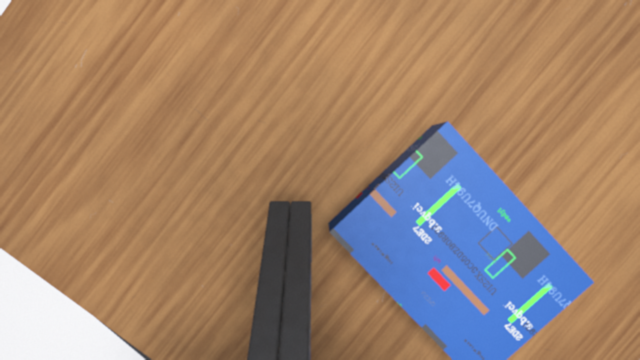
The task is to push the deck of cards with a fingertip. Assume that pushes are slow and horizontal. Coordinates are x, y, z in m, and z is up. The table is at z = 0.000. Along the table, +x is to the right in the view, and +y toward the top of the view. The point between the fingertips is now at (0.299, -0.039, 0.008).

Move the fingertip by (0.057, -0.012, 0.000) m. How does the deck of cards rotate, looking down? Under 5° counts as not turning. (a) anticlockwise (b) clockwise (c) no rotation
c
